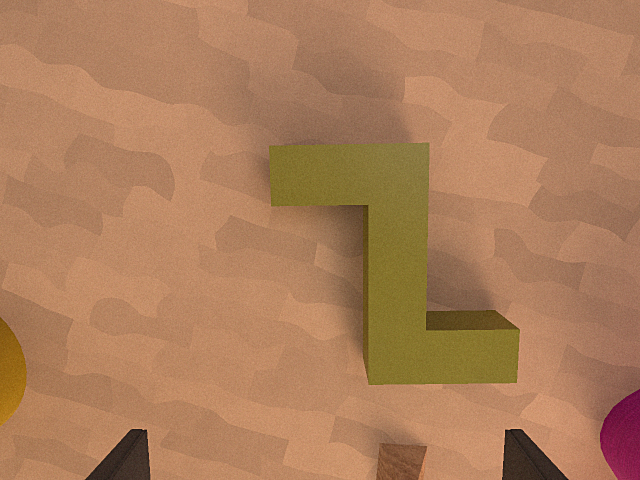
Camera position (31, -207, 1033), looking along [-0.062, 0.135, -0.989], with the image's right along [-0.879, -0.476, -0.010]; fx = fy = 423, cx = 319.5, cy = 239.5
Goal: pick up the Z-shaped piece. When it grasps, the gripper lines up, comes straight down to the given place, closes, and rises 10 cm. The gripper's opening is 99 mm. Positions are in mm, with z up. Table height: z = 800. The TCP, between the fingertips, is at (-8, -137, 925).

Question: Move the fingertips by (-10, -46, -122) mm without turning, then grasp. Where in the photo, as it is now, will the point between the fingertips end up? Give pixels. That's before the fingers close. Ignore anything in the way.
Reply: (379, 259)

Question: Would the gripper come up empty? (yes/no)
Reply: no

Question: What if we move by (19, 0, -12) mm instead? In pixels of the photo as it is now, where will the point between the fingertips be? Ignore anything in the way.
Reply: (269, 412)

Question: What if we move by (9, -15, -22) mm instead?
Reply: (322, 370)

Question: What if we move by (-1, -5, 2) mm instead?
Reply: (338, 460)
